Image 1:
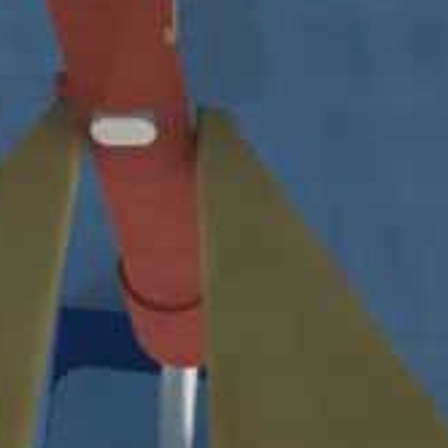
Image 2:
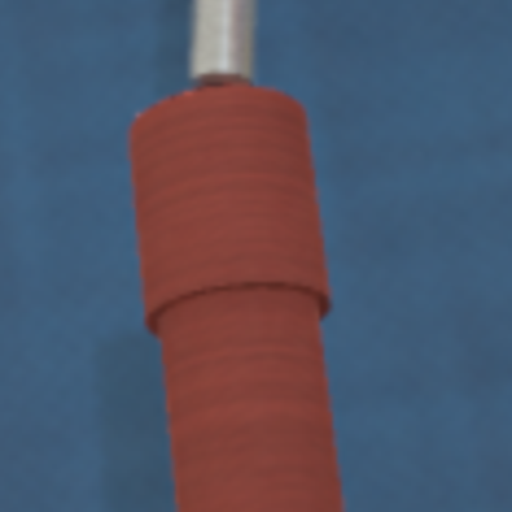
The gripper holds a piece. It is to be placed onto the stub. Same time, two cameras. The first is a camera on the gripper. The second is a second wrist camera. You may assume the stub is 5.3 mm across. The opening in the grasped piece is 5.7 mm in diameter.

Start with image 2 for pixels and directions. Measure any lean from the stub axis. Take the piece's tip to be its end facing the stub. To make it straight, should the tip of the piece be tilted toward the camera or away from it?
The tip should be tilted 3° toward the camera.
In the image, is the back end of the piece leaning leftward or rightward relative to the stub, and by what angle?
Rightward, 8°
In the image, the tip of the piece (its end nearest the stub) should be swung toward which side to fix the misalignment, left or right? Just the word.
right
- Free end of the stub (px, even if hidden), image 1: (181, 330)
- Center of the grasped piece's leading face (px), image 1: (184, 320)
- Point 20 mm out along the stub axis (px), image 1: (186, 253)
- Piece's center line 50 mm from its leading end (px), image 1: (133, 104)
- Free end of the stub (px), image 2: (220, 92)
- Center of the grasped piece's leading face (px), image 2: (216, 125)
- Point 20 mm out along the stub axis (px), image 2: (210, 335)
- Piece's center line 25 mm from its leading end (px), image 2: (250, 429)
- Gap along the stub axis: 2.8 mm
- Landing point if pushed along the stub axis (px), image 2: (218, 92)
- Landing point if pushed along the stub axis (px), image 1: (183, 330)
